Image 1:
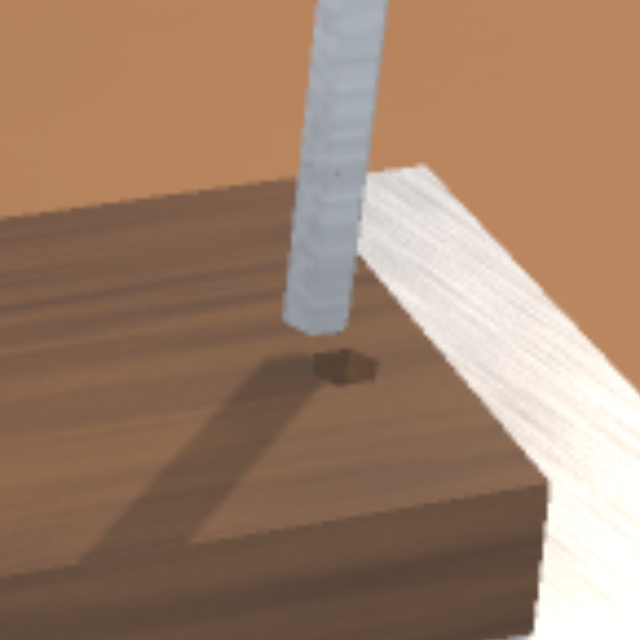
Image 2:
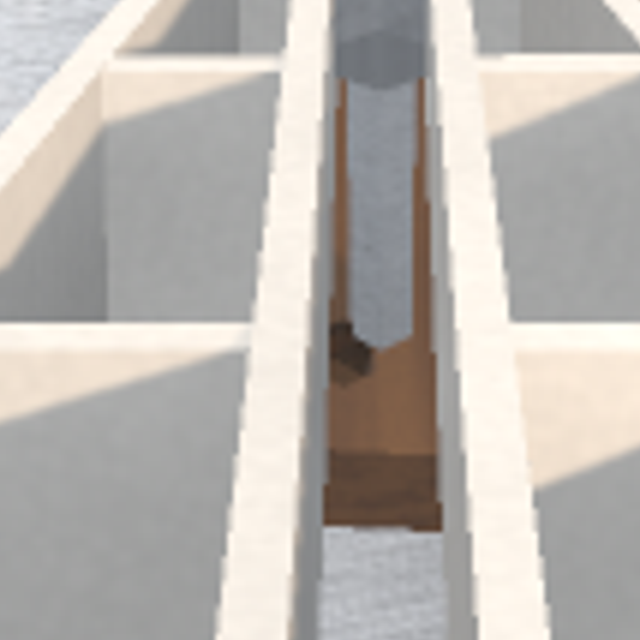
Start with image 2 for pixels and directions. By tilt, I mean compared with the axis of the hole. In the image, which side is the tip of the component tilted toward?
Right
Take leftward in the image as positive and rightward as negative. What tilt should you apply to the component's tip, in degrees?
7°
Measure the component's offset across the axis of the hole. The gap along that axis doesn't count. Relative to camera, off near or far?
Far
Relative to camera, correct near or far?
Near
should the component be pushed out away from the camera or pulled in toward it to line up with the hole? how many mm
pulled in toward the camera, 1.9 mm
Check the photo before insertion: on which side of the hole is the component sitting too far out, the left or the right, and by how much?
The right, 2.5 mm
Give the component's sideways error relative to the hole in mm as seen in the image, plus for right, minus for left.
+2.5 mm
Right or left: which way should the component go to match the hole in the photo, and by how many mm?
Left, 2.5 mm
